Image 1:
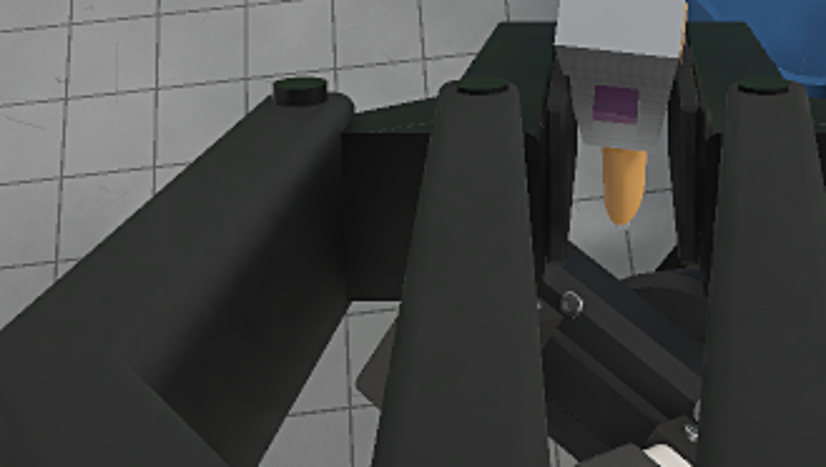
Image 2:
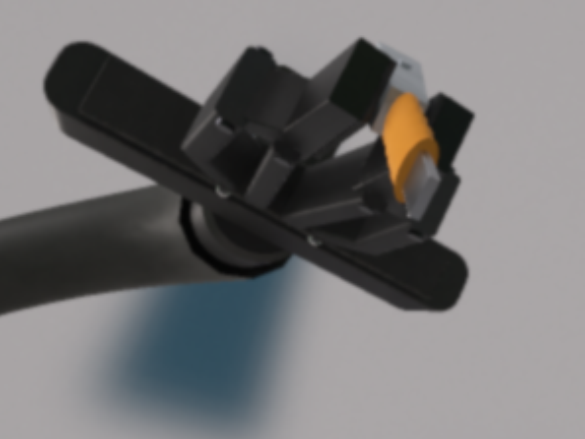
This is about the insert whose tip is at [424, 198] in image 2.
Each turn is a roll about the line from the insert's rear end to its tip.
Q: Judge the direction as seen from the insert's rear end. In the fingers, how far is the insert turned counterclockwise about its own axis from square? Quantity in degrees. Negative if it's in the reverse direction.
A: -7
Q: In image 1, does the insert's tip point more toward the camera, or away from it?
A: Away
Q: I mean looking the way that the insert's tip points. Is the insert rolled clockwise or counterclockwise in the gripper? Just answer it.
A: Clockwise
